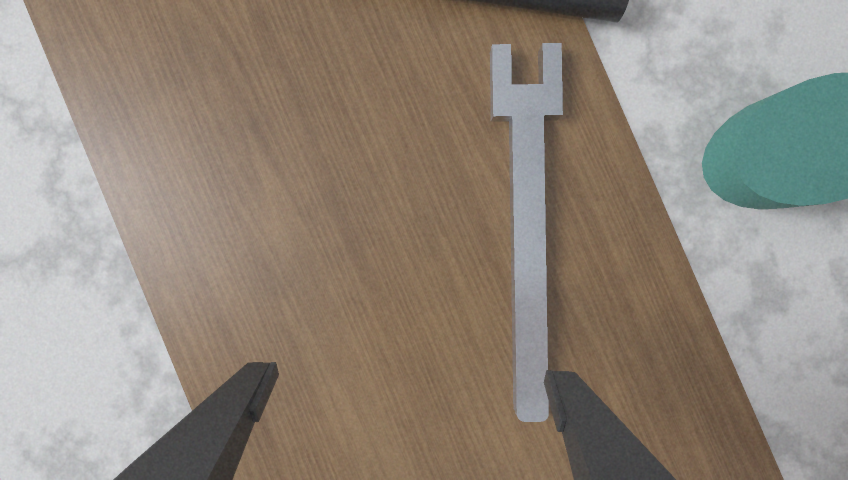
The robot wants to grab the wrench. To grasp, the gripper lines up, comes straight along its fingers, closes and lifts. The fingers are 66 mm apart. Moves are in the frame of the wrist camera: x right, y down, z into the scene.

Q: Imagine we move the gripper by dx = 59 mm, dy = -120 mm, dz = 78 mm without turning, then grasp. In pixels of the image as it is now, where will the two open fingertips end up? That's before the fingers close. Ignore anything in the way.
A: [476, 37] and [630, 39]

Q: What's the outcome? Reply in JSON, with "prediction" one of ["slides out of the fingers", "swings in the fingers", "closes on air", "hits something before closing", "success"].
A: {"prediction": "closes on air"}

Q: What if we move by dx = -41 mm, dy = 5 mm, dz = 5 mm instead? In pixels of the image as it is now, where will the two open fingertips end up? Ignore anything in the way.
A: [126, 381] and [378, 389]

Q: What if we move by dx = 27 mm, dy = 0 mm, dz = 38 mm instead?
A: [395, 333] and [591, 338]

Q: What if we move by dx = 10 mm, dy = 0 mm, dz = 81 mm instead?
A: [364, 312] and [514, 316]

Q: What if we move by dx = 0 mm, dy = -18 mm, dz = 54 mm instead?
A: [328, 277] and [502, 281]
